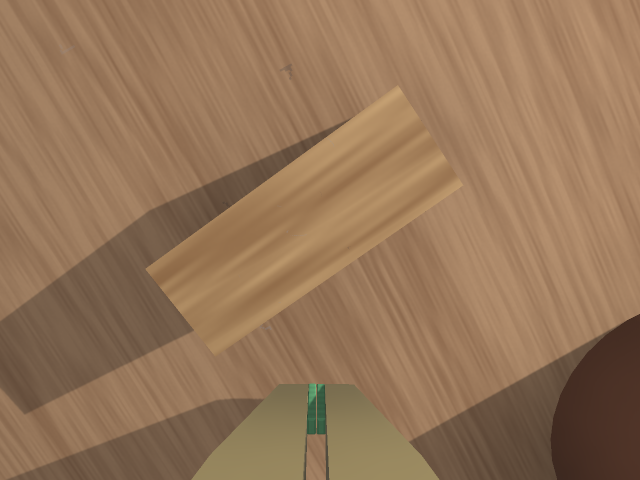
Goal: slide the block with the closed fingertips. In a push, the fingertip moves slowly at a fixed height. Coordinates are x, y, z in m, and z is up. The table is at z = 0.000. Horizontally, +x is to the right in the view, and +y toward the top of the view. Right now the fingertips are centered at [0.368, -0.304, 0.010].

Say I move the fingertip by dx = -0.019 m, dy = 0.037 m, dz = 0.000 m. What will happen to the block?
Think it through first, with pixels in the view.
The push goes from [316, 390] to [243, 257].
In the view, it goes mostly up.
The center of mass is at [304, 217].
The push's line passes left of the center of mass.
Pushing up, left of the center of mass, turns it clockwise.
Answer: It slides, and turns clockwise by about 30° (seen from above).
